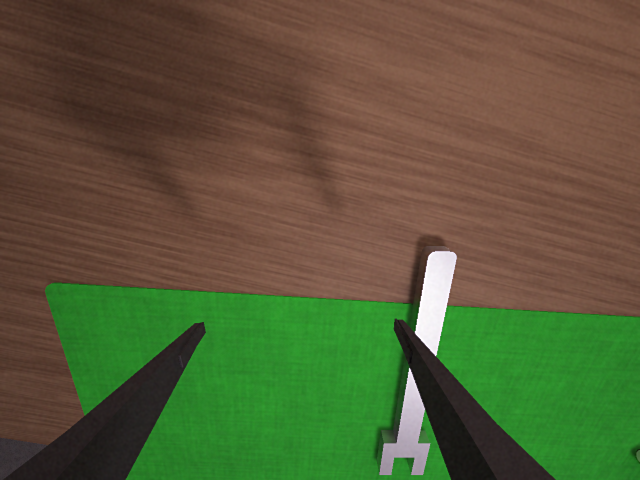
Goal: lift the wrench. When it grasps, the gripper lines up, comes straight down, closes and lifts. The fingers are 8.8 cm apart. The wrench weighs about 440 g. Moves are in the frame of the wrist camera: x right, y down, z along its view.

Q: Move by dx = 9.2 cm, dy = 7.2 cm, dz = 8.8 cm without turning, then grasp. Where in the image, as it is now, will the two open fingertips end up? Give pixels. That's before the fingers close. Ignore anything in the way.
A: (366, 376) and (472, 374)

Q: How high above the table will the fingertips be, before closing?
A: 0.6 cm

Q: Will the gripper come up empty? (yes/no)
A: no

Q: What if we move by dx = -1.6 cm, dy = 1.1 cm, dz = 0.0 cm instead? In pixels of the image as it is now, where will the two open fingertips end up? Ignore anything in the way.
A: (170, 351) and (359, 348)
